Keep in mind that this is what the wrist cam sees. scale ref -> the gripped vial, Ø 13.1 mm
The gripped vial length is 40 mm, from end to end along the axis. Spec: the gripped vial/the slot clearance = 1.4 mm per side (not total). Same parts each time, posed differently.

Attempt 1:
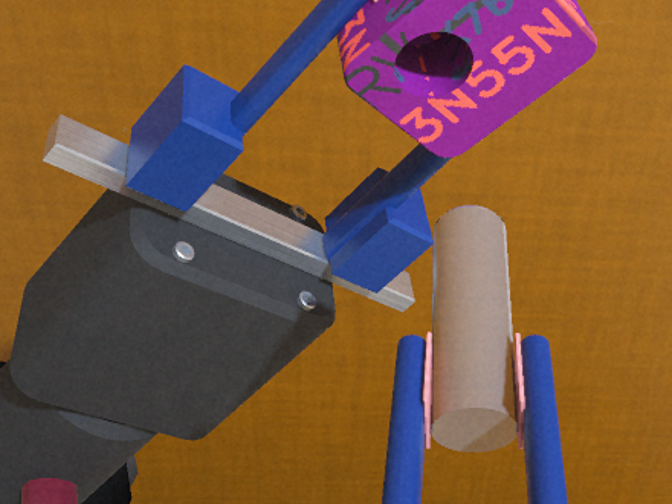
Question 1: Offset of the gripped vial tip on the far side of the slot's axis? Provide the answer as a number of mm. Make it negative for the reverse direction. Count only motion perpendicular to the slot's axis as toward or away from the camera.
14
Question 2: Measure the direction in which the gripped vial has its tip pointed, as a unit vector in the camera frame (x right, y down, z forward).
[0.00, -0.69, 0.72]
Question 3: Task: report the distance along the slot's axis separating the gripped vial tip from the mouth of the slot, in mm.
30 mm

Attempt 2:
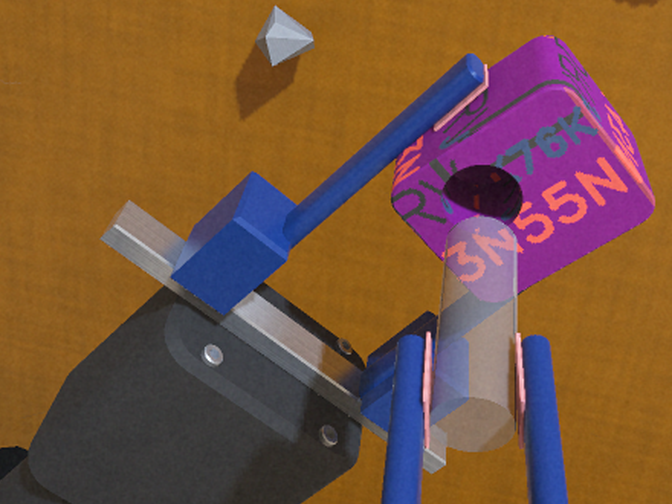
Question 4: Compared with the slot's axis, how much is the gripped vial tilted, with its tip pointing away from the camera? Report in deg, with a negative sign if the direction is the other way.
-7
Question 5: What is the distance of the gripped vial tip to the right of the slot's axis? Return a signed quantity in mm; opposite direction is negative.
0
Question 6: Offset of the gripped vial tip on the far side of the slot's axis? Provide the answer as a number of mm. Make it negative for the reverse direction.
3
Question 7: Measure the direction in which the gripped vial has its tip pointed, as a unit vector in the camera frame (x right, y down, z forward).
[0.07, -0.60, 0.80]
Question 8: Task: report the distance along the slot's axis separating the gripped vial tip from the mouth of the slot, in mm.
10 mm

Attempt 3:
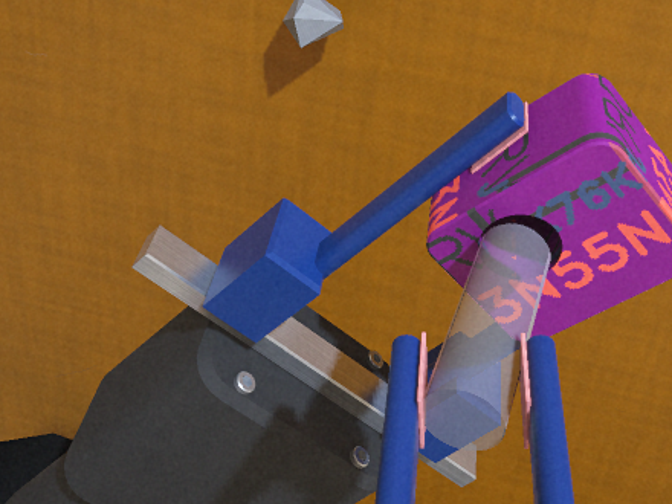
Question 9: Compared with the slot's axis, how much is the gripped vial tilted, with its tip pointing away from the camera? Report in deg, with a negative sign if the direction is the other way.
1
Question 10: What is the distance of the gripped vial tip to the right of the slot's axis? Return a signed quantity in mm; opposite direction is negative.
-1
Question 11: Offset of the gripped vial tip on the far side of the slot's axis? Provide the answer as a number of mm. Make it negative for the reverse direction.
-2
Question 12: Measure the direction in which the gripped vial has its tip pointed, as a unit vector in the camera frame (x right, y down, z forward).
[0.27, -0.54, 0.80]
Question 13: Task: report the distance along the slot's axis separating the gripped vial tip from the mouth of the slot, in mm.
2 mm

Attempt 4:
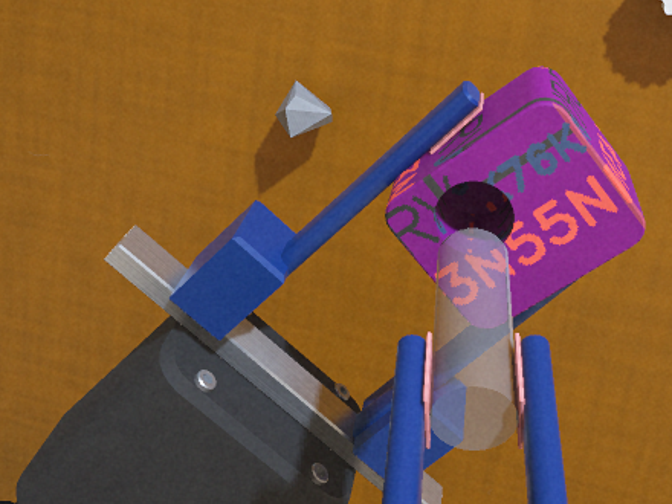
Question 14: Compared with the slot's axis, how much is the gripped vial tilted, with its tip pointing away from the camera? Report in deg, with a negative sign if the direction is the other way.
-8
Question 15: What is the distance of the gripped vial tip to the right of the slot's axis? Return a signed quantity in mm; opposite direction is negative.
0
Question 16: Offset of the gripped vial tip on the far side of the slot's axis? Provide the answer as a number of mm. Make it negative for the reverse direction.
2
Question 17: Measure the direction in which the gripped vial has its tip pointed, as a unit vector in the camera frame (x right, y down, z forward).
[0.03, -0.50, 0.86]
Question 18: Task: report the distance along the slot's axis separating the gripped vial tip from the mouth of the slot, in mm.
10 mm

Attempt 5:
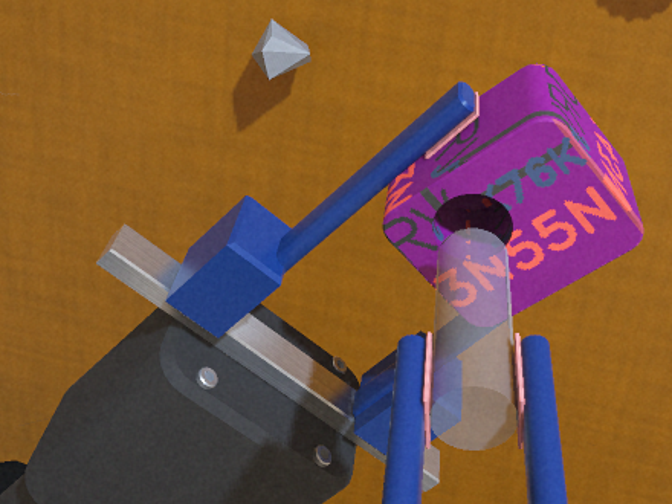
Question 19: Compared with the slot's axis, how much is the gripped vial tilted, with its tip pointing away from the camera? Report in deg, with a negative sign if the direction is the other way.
0
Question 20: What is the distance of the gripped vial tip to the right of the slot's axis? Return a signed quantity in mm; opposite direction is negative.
0
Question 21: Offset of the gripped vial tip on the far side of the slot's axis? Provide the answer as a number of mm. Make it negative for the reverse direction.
0
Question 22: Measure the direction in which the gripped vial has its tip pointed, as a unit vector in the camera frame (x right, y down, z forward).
[0.03, -0.50, 0.86]
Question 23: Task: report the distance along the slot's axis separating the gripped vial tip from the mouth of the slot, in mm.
9 mm

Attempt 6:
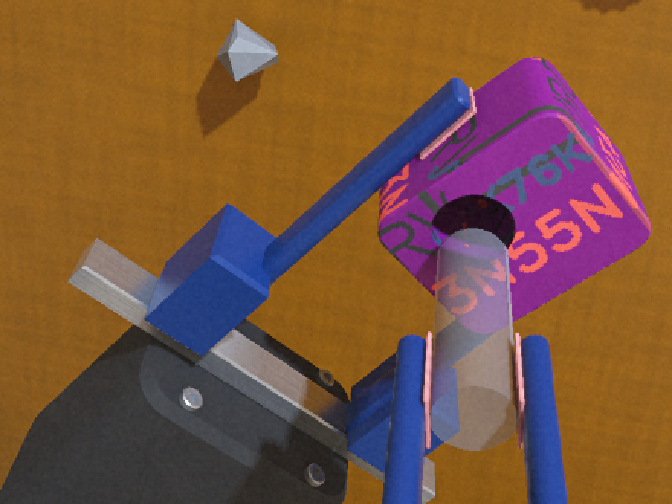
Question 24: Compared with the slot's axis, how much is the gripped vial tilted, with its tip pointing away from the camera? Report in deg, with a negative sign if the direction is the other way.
0
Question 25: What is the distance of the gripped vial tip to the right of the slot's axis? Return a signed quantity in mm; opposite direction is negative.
-1
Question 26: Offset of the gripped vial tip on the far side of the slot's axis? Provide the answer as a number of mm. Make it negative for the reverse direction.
4
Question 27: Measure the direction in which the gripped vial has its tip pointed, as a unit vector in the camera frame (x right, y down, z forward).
[0.03, -0.50, 0.86]
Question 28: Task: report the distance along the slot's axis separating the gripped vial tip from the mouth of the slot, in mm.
1 mm

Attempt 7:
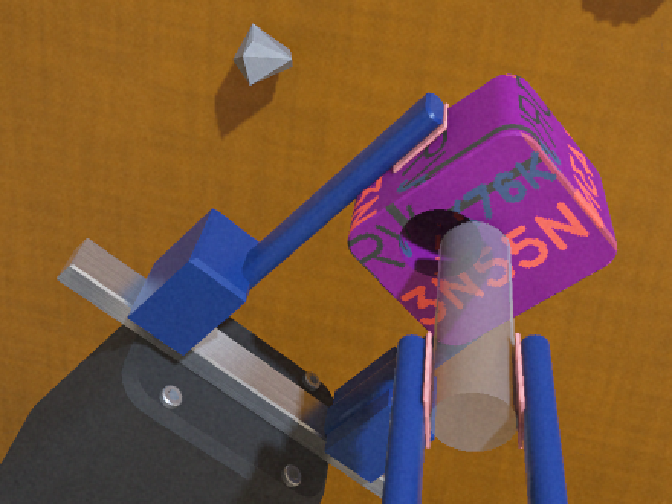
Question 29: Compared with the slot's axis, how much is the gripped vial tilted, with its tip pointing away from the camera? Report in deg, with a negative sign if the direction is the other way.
-4
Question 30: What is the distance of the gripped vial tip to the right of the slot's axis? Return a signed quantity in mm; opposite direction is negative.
6
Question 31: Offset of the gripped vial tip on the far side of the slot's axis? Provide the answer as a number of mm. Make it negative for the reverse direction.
-1
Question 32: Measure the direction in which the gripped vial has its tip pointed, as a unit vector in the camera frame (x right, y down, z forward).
[0.04, -0.56, 0.83]
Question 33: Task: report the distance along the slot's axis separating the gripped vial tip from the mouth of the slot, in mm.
2 mm

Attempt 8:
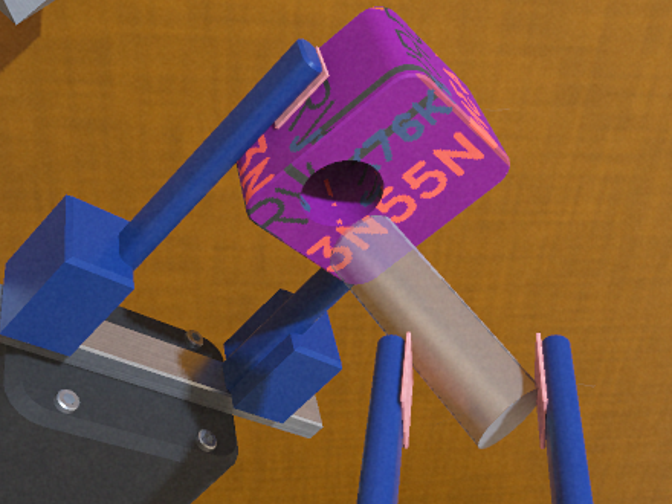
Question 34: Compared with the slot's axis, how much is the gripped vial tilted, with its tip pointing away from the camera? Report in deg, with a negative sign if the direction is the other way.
-15
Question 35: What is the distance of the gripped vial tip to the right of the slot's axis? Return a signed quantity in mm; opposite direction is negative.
0
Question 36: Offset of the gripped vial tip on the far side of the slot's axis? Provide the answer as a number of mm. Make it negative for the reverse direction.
0
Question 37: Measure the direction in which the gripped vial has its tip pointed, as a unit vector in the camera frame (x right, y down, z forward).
[-0.62, -0.63, 0.47]
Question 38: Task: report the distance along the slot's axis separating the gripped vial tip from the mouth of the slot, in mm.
13 mm
